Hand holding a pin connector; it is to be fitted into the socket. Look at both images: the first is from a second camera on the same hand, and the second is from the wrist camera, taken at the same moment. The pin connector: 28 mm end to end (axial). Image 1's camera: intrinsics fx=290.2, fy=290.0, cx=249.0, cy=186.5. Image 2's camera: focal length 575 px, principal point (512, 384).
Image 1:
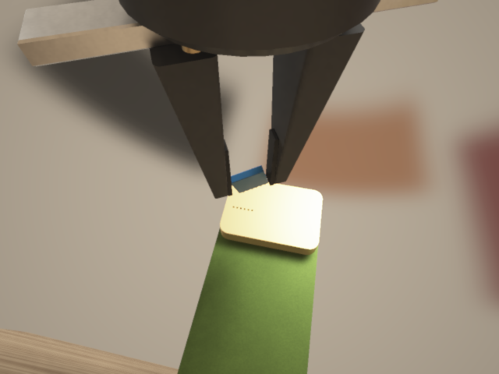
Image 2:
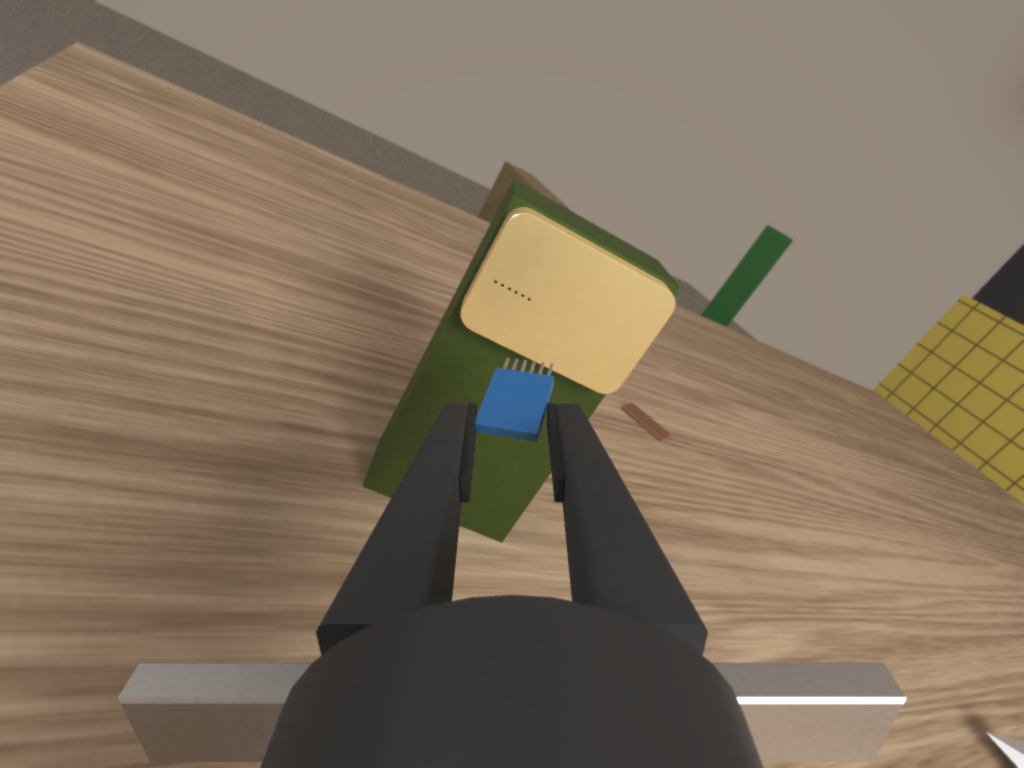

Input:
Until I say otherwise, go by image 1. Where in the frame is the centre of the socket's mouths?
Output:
(242, 208)
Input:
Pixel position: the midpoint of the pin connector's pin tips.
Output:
(254, 188)
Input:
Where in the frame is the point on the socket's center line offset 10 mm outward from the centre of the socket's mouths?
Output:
(242, 201)
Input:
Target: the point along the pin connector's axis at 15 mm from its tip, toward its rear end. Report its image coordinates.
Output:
(250, 181)
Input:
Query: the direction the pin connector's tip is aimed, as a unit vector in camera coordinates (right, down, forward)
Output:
[0.16, 0.23, 0.96]
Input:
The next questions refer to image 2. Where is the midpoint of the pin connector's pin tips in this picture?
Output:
(529, 361)
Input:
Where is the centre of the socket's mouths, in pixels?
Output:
(512, 290)
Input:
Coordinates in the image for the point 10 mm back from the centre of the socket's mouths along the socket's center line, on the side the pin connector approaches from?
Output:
(512, 301)
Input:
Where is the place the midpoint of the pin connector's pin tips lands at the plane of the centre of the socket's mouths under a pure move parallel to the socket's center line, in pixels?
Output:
(527, 315)
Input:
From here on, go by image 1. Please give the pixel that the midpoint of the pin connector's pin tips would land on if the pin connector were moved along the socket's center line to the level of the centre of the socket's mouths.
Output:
(253, 218)
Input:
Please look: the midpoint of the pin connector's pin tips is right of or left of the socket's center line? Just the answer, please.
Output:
Right
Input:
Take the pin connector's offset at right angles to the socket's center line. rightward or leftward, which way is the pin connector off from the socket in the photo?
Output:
rightward
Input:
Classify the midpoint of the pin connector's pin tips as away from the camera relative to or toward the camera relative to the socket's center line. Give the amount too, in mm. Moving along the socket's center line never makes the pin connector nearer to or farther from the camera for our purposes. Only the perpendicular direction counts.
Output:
7.0 mm toward
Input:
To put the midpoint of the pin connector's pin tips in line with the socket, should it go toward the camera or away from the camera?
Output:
Away
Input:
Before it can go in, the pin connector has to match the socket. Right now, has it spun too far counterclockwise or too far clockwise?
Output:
counterclockwise
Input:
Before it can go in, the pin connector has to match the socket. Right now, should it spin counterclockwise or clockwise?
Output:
clockwise
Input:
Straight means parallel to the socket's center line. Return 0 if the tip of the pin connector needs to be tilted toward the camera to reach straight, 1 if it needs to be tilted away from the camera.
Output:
0
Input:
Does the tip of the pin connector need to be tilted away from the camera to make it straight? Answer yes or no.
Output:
no
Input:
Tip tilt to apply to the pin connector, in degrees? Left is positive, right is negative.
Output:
+9°
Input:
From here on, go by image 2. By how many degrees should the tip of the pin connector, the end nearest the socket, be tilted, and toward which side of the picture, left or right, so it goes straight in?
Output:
15° to the left
